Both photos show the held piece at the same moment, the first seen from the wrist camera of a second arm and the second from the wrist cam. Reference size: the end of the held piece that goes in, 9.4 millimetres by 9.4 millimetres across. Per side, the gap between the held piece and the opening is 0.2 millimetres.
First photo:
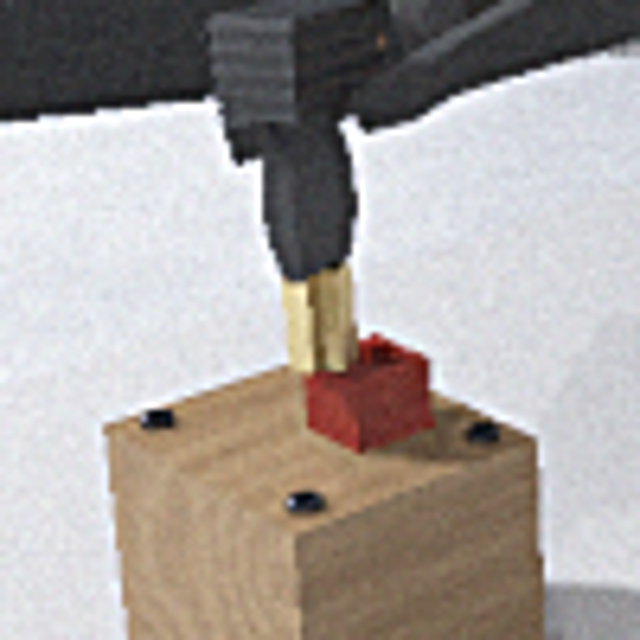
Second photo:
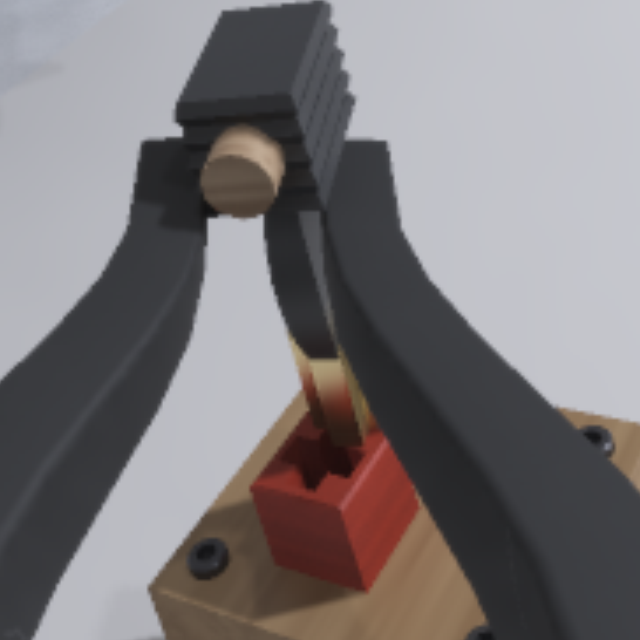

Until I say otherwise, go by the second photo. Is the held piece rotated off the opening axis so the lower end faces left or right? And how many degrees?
Left, 1 deg
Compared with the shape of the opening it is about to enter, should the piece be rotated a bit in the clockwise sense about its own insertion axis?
Yes
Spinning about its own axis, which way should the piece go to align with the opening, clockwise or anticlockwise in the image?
It should go clockwise.
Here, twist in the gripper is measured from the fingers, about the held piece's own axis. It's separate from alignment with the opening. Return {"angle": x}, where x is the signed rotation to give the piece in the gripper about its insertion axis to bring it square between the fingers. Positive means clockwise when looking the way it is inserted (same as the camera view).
{"angle": -13}
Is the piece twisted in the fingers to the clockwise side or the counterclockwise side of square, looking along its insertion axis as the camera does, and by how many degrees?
the clockwise side, 13 degrees
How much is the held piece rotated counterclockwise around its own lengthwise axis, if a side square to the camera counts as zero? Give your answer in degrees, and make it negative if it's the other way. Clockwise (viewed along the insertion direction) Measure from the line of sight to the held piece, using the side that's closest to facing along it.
-21
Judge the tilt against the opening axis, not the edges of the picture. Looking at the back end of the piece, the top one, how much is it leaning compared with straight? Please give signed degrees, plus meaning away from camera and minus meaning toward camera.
-5°
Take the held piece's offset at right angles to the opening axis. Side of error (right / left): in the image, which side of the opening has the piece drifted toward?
Right
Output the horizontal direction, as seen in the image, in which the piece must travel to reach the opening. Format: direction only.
left
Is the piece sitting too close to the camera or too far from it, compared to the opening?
Too far
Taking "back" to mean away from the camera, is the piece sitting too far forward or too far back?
too far back
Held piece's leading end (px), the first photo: [323, 363]
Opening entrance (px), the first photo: [365, 355]
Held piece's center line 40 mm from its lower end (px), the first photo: [301, 79]
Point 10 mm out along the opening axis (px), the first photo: [361, 289]
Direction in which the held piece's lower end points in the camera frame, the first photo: [0.02, 0.97, 0.24]
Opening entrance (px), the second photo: [322, 456]
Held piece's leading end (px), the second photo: [355, 416]
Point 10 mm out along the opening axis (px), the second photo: [298, 382]
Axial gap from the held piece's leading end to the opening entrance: 0 mm
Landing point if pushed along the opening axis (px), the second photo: [356, 420]
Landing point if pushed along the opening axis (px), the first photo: [323, 366]
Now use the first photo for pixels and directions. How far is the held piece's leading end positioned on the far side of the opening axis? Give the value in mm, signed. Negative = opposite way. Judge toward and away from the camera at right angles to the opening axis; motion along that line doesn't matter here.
-3
